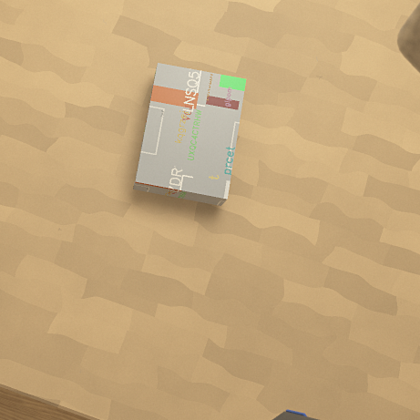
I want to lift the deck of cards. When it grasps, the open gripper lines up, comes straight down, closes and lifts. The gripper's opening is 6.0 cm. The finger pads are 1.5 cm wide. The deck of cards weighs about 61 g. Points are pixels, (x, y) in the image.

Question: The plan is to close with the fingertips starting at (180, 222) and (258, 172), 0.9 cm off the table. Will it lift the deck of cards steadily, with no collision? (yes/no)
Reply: no
